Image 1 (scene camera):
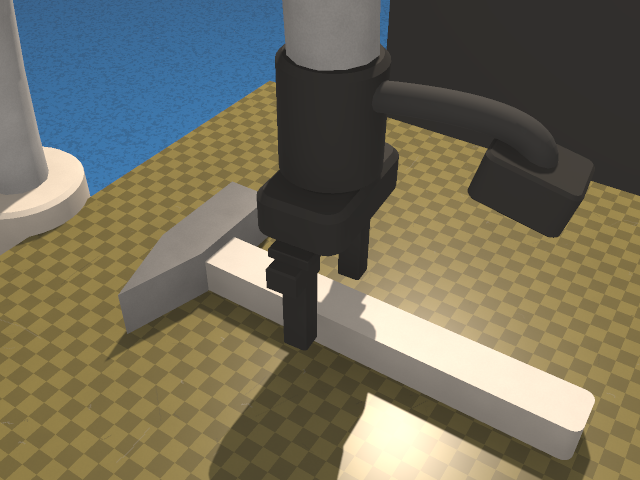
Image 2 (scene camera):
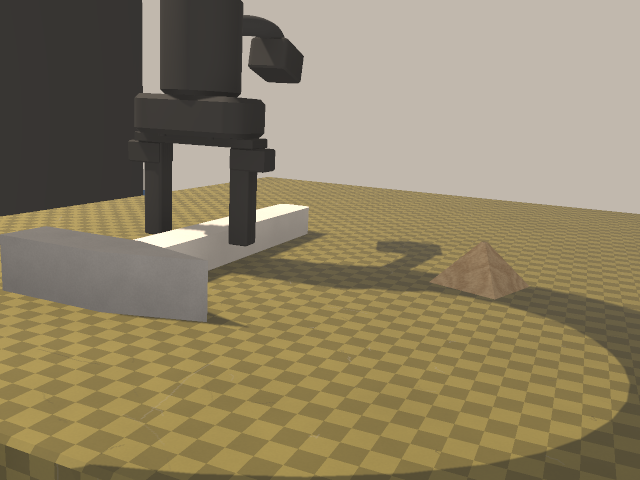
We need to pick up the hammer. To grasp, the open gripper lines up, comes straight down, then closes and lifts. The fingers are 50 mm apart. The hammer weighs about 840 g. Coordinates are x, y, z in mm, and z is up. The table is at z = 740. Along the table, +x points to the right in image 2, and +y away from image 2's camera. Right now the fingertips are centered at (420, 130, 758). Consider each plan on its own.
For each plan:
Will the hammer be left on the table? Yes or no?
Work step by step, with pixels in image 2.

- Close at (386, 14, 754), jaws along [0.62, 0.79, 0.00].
Open fingertips: (32, 301) and (126, 281)
Their height above the table: 14 mm
Way in: a finger hits the hammer at (137, 249).
Answer: Yes

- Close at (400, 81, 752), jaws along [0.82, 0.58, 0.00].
Open fingertips: (106, 266) and (188, 258)
Their height above the table: 12 mm
Way in: a finger hits the hammer at (80, 234).
Answer: Yes
